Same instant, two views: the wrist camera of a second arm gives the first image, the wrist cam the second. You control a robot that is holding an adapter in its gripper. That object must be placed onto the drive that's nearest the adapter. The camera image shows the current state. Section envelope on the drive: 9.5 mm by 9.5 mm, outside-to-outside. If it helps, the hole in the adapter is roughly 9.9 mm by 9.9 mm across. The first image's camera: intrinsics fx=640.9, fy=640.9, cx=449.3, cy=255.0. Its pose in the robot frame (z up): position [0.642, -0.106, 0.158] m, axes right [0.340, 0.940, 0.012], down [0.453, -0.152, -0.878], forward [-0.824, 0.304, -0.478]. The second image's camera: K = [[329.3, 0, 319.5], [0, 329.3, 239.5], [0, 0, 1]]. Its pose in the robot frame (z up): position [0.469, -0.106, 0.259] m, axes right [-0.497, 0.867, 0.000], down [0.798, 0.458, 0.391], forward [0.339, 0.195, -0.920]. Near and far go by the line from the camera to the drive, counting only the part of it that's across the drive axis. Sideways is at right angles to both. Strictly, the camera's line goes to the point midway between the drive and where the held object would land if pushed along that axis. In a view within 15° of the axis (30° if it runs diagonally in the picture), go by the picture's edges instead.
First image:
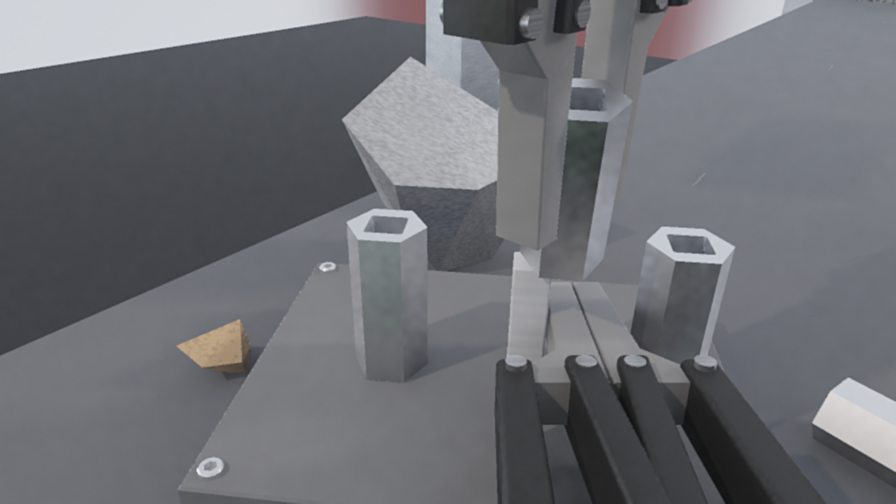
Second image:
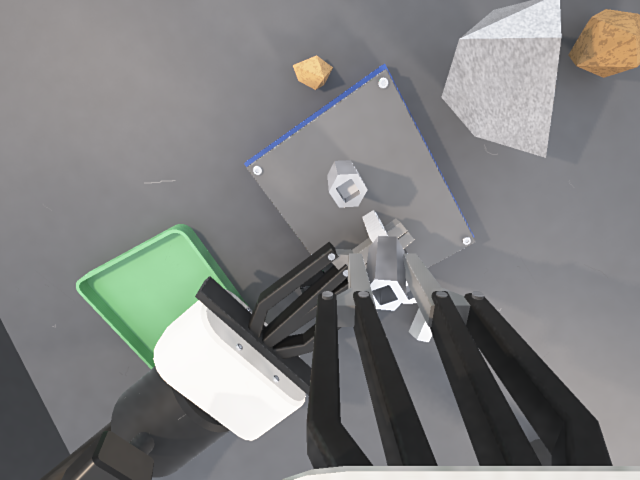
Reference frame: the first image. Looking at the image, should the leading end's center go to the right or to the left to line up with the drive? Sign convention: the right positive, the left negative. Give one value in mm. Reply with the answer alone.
-6.8

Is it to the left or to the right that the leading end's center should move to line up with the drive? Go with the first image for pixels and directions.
Left

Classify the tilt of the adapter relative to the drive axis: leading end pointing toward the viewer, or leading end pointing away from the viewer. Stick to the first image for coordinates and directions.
Away
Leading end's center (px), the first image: (560, 256)
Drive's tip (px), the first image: (532, 261)
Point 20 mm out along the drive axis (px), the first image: (538, 187)
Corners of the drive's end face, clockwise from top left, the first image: (514, 251), (551, 254), (552, 272), (513, 269)
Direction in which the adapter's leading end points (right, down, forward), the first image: [0.02, 0.75, 0.66]
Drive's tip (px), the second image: (379, 238)
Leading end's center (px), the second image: (386, 249)
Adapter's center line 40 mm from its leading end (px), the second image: (384, 291)
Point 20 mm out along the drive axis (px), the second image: (386, 253)
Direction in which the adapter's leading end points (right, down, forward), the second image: [0.19, -0.49, 0.85]
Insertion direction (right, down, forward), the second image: [0.00, -0.39, 0.92]
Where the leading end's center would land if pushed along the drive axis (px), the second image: (385, 247)
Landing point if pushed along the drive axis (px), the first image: (560, 263)

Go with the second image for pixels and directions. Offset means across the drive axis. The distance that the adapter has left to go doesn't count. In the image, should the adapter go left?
Yes

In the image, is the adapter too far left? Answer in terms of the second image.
No
